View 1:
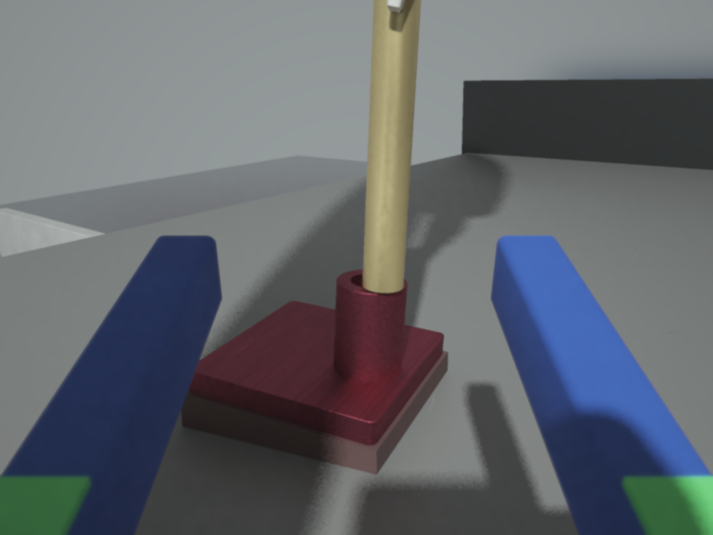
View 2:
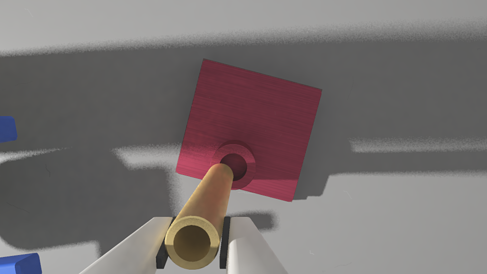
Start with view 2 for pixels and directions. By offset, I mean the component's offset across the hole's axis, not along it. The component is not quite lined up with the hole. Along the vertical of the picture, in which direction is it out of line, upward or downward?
Downward
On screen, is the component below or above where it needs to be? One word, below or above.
below
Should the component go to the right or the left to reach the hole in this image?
The right
